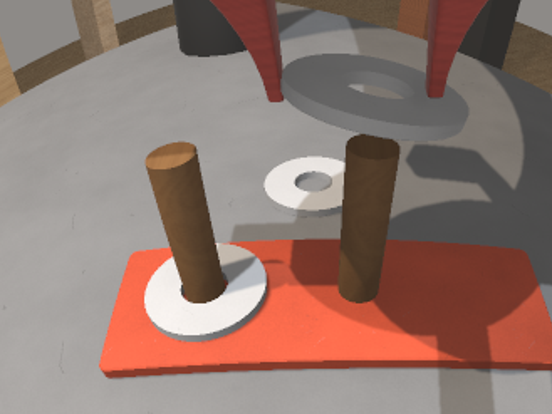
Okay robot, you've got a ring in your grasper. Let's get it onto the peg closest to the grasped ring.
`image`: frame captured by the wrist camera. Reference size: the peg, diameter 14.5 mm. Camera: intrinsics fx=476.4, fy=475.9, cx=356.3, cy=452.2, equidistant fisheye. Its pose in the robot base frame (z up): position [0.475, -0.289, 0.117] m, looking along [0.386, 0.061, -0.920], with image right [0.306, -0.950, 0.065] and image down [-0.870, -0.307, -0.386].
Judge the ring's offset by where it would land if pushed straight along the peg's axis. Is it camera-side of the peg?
Yes.
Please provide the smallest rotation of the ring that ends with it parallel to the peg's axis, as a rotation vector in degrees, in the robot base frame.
[-7, -4, 0]
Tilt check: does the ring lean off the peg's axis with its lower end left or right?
Left
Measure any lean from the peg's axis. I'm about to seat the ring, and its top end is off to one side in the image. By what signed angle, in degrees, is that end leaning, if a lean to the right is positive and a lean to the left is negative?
8°
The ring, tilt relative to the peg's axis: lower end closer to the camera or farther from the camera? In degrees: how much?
Closer, 2 deg
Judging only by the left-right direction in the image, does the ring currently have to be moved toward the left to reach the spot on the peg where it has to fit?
No
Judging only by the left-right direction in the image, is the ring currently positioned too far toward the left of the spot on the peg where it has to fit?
Yes
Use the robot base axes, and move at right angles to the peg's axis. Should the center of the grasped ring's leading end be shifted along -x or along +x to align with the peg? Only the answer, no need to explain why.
+x
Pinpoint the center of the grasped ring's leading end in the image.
(374,98)
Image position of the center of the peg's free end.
(373,146)
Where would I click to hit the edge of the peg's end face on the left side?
(346,143)
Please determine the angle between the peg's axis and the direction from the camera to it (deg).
60 deg
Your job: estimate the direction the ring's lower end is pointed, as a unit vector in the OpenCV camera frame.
[-0.20, 0.41, 0.89]
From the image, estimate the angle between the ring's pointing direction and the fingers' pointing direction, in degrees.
13 deg
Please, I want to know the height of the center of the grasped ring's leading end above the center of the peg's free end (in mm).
17 mm
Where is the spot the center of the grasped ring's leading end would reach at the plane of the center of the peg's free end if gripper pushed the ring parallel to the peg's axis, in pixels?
(368,153)
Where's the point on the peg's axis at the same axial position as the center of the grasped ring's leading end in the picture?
(379,91)
